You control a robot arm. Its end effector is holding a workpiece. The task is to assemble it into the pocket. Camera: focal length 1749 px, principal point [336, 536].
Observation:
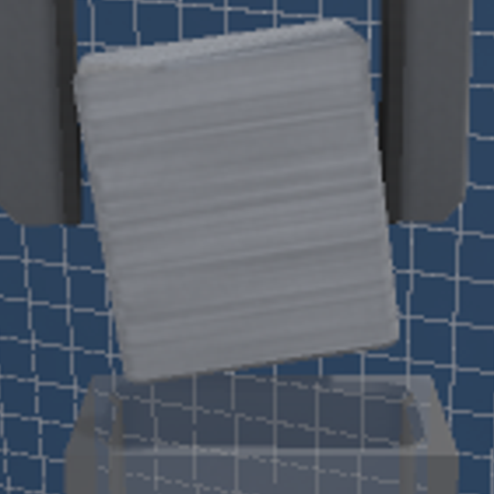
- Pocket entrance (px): [262, 412]
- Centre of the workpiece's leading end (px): [258, 341]
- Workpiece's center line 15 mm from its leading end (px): [233, 168]
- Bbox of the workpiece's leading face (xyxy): [131, 301, 397, 386]
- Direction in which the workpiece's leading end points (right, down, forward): [0.12, 0.92, 0.37]
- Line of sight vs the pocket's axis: 74°
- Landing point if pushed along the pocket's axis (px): [258, 388]
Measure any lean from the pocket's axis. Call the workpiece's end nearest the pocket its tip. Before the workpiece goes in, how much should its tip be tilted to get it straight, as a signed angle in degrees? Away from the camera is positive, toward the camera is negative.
-2°
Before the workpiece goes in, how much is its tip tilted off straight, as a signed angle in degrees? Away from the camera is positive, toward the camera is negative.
+2°
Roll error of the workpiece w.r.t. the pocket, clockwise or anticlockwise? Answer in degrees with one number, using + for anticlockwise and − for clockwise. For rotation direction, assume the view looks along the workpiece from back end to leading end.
+4
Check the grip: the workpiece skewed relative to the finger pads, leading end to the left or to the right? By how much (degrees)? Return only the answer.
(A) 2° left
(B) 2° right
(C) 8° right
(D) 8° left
C
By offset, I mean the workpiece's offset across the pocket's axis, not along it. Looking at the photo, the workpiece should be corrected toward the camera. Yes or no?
Yes
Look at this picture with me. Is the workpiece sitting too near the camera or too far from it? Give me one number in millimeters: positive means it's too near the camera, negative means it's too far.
-7 mm
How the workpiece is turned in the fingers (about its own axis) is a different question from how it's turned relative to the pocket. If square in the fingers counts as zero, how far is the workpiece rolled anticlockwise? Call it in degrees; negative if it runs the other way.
0
